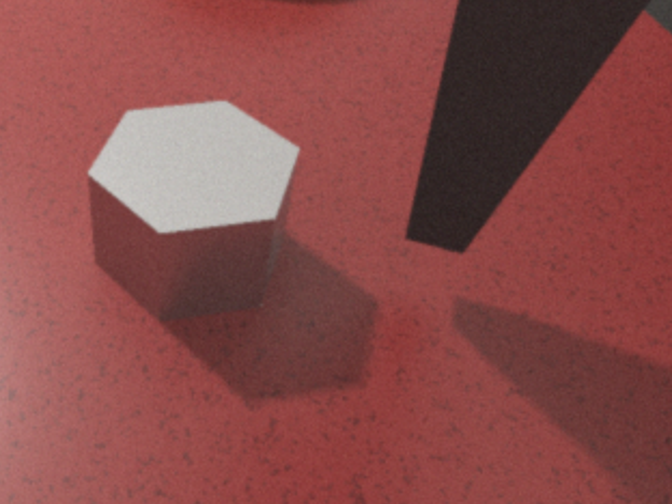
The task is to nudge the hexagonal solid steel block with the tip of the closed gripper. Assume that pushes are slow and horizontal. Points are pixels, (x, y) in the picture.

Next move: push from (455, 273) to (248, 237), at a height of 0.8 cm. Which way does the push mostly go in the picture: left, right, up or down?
left

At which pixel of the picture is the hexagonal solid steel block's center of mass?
(193, 208)

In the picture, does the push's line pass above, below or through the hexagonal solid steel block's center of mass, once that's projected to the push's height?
Through it

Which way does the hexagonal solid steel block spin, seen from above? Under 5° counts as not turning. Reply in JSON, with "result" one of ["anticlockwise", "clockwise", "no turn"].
{"result": "no turn"}
